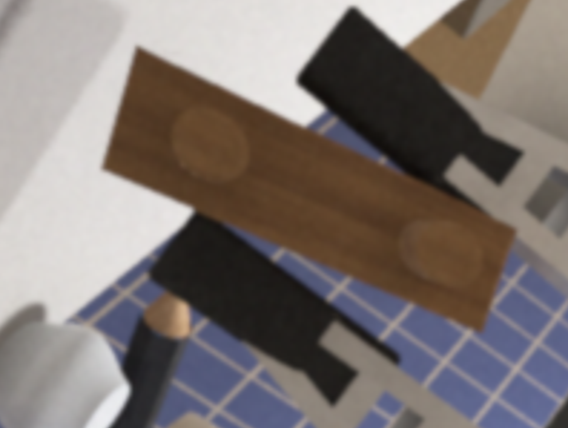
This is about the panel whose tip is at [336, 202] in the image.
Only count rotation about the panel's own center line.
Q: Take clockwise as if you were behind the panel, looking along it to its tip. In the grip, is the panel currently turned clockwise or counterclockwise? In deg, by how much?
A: Clockwise, 16 deg

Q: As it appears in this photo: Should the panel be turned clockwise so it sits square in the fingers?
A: Yes
